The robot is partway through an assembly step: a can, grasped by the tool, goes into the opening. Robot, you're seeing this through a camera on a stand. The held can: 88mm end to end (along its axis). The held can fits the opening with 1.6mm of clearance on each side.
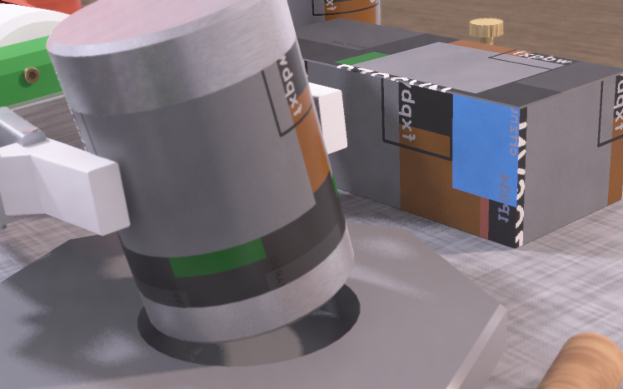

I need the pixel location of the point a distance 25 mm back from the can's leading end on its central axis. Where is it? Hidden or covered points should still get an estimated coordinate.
(228, 212)
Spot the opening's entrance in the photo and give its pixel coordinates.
(249, 311)
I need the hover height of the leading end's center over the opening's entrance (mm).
8 mm
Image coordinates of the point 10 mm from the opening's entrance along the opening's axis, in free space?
(246, 280)
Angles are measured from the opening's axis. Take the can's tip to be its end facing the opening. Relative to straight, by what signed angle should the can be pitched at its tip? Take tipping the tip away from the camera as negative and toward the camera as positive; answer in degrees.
+3°
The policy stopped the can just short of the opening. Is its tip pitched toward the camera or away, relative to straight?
Its tip is pitched away from the camera.
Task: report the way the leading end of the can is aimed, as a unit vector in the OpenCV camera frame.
[0.24, 0.86, 0.46]
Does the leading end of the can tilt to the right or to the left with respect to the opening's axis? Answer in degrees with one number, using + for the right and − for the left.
+12
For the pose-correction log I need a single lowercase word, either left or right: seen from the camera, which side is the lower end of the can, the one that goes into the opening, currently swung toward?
right
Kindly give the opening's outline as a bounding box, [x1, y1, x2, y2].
[137, 265, 359, 366]
